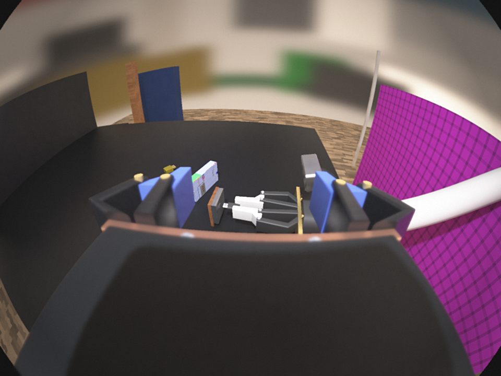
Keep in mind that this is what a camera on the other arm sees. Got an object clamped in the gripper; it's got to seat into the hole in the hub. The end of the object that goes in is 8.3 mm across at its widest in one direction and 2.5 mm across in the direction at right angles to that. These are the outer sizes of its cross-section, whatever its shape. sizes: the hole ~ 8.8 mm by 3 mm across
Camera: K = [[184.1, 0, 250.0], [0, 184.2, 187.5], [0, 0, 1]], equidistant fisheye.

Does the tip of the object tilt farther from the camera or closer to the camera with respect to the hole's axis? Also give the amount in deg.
Hard to tell from this view: probably between 14.0° closer and 31.0° farther. A closer look or another angle would help.
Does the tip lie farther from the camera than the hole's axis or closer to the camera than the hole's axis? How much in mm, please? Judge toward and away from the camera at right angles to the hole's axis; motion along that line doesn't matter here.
Unclear from this view: somewhere between 14.0 mm closer and 11.0 mm farther. I'd look again from closer, or from another side.
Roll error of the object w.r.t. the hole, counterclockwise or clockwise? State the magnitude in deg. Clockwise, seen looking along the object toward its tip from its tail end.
Can't tell exactly from this view: somewhere between 66.0° clockwise and 19.0° counterclockwise. A closer look or another angle would help.
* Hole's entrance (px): x=219, y=205
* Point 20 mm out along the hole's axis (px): x=231, y=207
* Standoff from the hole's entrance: 6.5 mm
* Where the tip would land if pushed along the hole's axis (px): x=219, y=204
